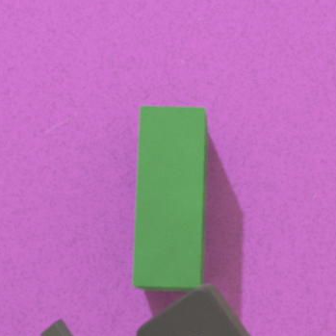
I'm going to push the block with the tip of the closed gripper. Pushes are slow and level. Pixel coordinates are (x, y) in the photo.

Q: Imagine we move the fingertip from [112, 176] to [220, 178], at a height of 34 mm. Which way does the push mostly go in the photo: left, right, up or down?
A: right

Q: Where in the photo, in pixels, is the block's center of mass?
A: [173, 202]

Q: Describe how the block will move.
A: It slides, and turns clockwise by about 45° (seen from above).
